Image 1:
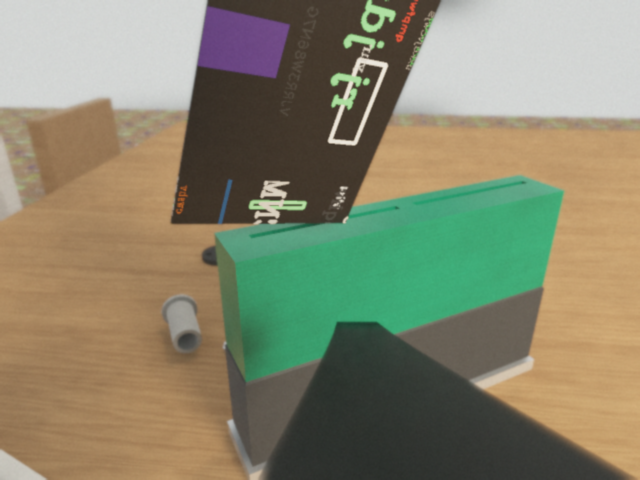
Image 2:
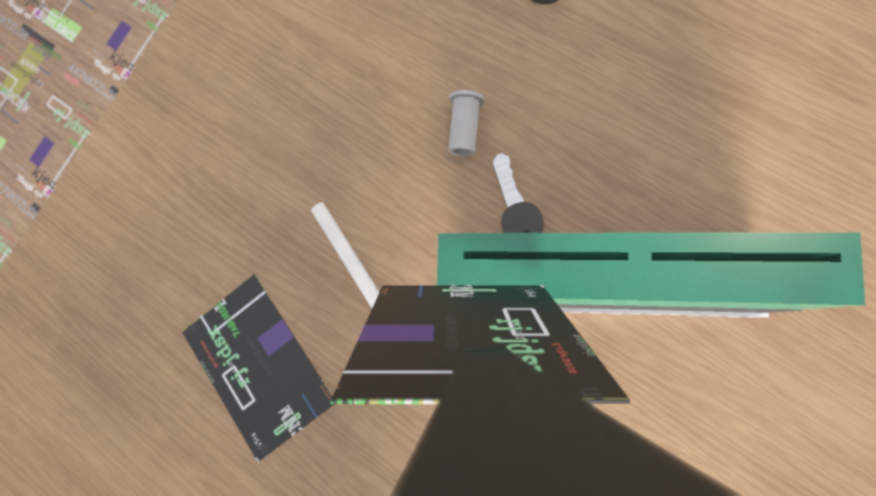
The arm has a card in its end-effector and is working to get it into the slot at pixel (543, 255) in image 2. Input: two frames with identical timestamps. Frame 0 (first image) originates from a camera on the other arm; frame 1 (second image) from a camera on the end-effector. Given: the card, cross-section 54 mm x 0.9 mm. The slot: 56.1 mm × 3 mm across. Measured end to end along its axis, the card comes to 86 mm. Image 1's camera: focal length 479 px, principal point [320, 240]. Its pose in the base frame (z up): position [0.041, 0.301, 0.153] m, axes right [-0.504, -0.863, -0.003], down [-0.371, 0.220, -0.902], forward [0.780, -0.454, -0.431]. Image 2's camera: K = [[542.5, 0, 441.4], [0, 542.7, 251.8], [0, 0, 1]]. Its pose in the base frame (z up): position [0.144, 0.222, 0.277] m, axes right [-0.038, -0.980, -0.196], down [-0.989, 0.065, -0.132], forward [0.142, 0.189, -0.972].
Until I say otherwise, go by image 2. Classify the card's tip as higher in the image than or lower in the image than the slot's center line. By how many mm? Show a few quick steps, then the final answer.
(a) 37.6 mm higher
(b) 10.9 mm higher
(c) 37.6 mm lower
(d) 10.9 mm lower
Tip at [462, 286], slot at [543, 255]
Gap along the axis ≈ 8.9 mm
Pushed straight in, it lands at [466, 288]
Its miss has a component of 31.1 px down in the image
Scale that way ≈ 2.86 px/mm
Offset = 31.1 / 2.86 = 10.9 mm
Answer: d
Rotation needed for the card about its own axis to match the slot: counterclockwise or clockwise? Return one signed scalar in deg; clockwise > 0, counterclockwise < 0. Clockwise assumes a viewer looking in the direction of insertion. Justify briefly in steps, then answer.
Across its tip, its midline runs from [386, 286] to [538, 286]
Matched to the slot, that would run from [386, 286] to [538, 286]
So it's rolled about 0°
Answer: 0
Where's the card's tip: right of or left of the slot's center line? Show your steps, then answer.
Tip at [462, 286], slot at [543, 255]
Gap along the axis ≈ 8.9 mm
Pushed straight in, it lands at [466, 288]
Its miss has a component of 77.3 px left
Scale that way ≈ 2.88 px/mm
Offset = 77.3 / 2.88 = 26.8 mm
Answer: left
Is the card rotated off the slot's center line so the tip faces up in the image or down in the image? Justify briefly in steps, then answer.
Tip at [462, 286]
50 mm back along its center line: [470, 336]
If it were straight, that would be at [430, 272]
The difference has a component of 63.4 px down in the image
At about 4.08 px/mm, that's 63.4 / 4.08 = 15.5 mm
Its tail end leans asin(15.5 / 50) = 18° that way, so its tip points up in the image
Answer: up
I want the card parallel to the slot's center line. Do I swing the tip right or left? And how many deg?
right, 11 degrees
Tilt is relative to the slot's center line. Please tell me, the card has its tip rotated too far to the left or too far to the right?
Too far to the left.
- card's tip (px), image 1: [265, 223]
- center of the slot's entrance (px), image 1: [328, 220]
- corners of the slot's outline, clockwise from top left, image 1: [248, 234], [395, 205], [400, 208], [251, 238]
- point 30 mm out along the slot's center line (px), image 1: [329, 132]
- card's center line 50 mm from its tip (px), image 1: [319, 52]
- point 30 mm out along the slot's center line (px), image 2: [542, 242]
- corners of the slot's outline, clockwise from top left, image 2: [463, 251], [628, 251], [628, 260], [463, 259]
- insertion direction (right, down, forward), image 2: [0.20, 0.13, 0.97]
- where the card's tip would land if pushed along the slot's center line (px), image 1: [267, 250]
